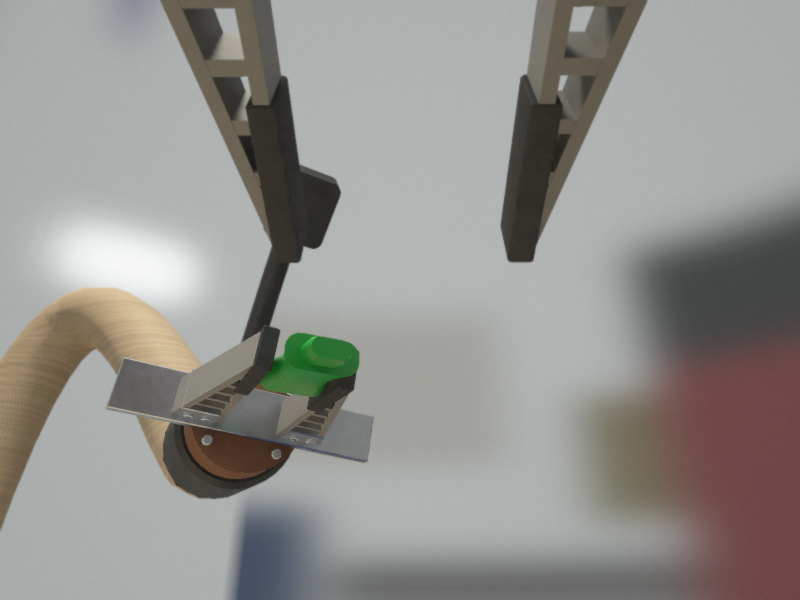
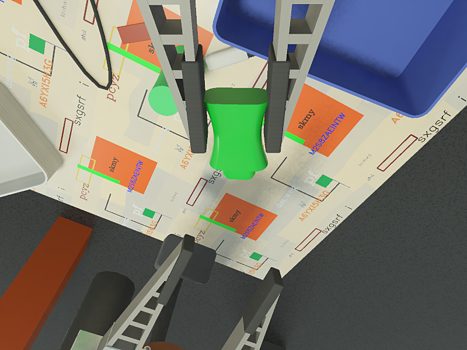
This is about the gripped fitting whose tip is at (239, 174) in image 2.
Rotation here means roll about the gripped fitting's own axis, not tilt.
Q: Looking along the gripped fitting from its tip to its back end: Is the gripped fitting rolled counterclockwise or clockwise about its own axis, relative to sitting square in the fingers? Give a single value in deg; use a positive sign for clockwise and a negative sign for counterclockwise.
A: -5.4
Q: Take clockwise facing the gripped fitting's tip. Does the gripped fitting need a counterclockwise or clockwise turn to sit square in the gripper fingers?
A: clockwise
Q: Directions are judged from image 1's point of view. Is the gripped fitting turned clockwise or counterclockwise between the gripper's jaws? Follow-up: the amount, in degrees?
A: counterclockwise, 5.4 deg
